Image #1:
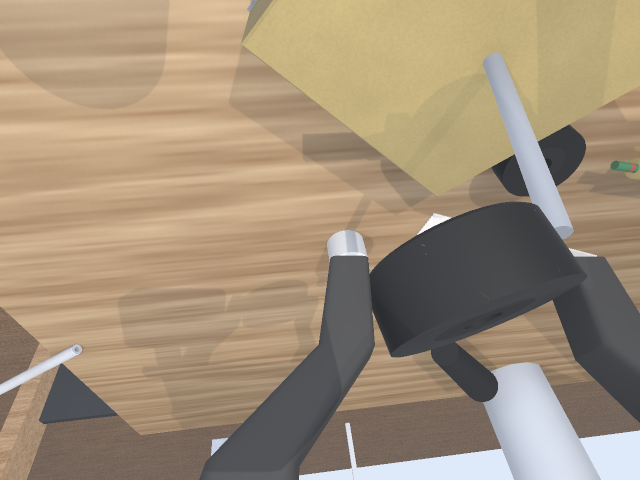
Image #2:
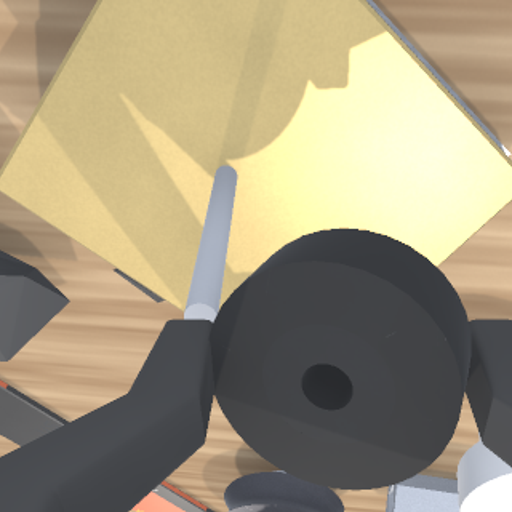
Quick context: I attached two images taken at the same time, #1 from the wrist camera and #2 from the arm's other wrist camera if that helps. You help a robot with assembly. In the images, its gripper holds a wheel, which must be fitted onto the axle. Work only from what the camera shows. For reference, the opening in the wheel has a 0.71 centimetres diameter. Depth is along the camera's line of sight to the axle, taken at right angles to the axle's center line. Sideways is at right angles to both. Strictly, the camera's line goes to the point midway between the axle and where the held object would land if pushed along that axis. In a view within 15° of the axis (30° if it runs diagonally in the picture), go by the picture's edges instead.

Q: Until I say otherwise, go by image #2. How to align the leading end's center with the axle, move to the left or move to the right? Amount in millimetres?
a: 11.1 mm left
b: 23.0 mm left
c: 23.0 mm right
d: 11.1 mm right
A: b

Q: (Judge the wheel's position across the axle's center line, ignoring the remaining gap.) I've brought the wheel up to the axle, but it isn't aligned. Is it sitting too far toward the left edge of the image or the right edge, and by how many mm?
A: The right edge, 23.0 mm

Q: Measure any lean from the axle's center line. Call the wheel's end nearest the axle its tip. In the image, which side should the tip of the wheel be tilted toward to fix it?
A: Left

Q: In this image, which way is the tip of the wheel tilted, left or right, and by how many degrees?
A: Right, 21 degrees

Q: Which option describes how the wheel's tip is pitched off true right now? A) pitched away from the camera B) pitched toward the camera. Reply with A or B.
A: A

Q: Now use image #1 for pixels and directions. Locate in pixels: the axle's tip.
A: (558, 233)

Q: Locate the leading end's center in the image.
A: (447, 254)

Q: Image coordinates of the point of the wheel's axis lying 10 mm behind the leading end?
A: (473, 302)

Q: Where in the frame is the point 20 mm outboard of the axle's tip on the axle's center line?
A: (595, 330)

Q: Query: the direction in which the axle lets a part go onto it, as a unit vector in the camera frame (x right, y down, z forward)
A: [0.04, -0.83, 0.56]

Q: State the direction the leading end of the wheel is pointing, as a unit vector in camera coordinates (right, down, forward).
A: [-0.31, -0.84, 0.44]

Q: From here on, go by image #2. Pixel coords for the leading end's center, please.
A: (352, 340)

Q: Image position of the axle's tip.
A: (200, 317)

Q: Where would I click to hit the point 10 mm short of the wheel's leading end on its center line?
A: (334, 374)

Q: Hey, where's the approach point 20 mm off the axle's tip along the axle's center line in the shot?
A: (185, 402)

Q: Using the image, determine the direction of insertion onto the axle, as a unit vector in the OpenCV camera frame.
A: [-0.03, -0.63, 0.78]

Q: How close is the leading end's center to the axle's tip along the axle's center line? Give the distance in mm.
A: 6.1 mm

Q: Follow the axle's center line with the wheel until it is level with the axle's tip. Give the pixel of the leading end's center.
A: (349, 318)

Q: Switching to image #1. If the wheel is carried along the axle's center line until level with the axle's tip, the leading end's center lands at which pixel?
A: (442, 228)
